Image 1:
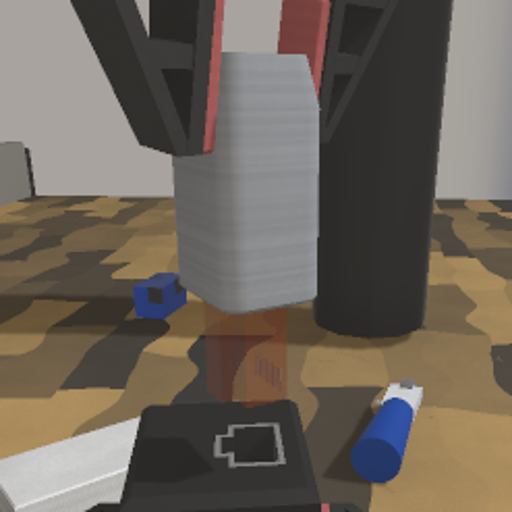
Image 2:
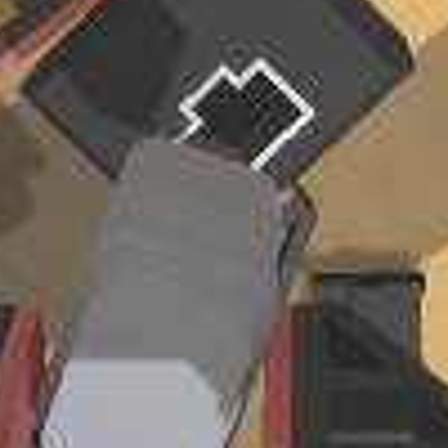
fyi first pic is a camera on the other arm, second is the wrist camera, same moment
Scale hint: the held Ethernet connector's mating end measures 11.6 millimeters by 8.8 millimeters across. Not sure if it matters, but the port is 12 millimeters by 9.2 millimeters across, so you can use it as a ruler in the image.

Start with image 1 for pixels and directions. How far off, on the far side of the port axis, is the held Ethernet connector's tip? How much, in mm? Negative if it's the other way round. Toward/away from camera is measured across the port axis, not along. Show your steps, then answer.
Image 1: tip at (248, 389), port at (255, 443)
Image 2: tip at (193, 190), port at (243, 127)
Let g be the gap along the axis, d the offset away from image 1's camera, and s the offset to the right in image 1
s ≈ -0.9 mm
In image 1 it looks 8.0 mm out along the axis: 0.87 g + 0.49 d = 8.0
In image 2 it looks 7.0 mm out along the axis: 0.28 g - 0.74 d + 0.61 s = 7.0
Solving: g = 12.3 mm, d = -5.5 mm
Answer: -5.5
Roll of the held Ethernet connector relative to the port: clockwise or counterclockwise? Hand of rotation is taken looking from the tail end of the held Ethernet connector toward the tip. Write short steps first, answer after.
Across its tip, its midline runs from (221, 396) to (274, 383)
Matched to the port, that would run from (219, 391) to (278, 388)
So it's rolled about 25° counterclockwise
Answer: counterclockwise
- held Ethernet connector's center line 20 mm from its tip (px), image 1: (245, 257)
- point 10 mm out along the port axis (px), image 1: (254, 387)
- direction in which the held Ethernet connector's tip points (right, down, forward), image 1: [0.00, 0.93, 0.37]
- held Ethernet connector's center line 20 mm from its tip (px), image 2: (176, 262)
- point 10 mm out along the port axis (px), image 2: (240, 154)
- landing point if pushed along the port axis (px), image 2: (201, 154)
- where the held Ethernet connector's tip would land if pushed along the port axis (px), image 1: (250, 461)
